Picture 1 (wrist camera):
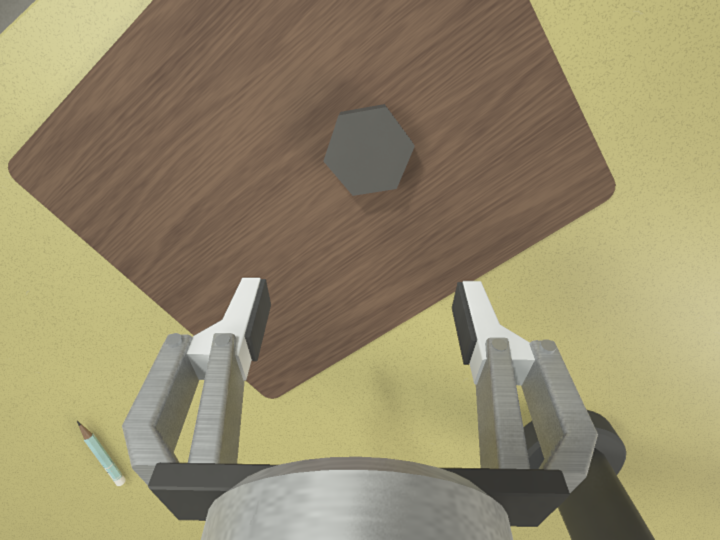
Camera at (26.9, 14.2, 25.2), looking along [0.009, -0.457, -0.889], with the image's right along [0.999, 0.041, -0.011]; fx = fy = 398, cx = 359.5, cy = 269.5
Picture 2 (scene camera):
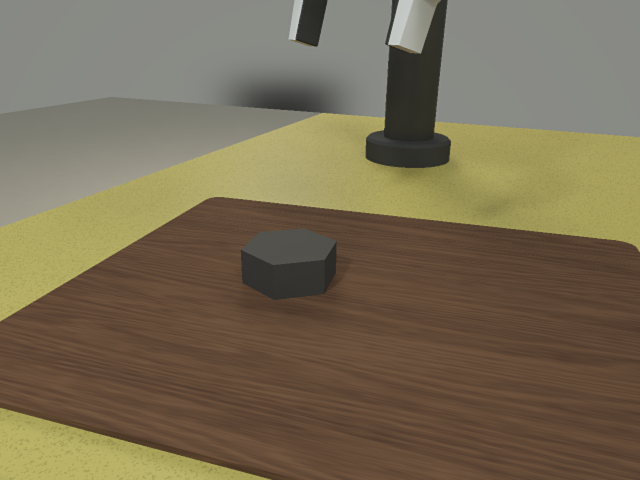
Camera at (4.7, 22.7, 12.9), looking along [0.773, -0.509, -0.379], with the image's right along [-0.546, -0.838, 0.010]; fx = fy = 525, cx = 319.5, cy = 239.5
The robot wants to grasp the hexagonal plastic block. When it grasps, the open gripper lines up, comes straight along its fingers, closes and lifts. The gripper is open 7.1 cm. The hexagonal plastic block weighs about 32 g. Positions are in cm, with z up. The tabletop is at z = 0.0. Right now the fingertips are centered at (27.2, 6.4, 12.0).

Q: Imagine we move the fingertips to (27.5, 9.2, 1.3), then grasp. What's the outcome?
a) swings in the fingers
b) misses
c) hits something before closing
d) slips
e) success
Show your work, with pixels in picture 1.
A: Open fingertips: (311, 159) and (431, 161)
Their height above the table: 1.3 cm
Way in: clear.
The fingers overlap it by 0.9 cm from their tips.
Width at the pads: 4.9 cm
Once gripped, the pads press on it about 10° from head-on.
Weight: about 32 g
Center of mass: (368, 150)
The pads can hold that.
Answer: e
